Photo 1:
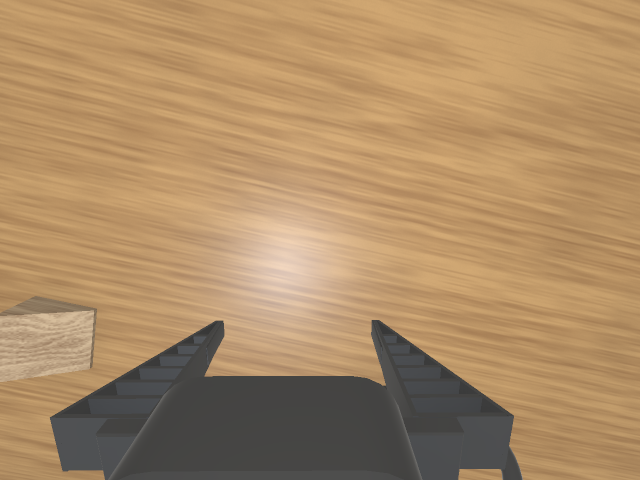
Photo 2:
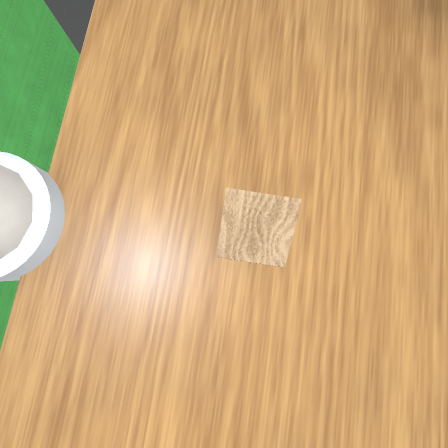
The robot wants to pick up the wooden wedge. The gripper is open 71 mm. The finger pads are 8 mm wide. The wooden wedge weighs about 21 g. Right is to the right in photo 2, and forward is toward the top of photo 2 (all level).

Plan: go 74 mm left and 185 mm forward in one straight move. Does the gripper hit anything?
No.
